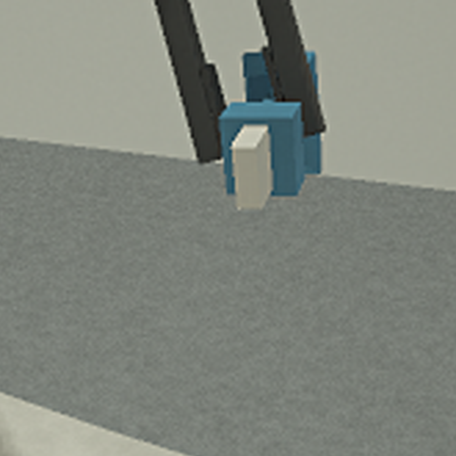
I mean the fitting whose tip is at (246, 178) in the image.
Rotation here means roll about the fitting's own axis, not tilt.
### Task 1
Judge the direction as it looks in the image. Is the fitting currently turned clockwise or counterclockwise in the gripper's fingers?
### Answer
Clockwise

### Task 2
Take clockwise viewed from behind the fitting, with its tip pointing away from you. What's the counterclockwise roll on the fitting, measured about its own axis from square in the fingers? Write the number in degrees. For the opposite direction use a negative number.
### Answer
+15

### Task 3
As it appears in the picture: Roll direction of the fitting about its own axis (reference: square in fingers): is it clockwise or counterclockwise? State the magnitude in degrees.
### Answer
15° clockwise
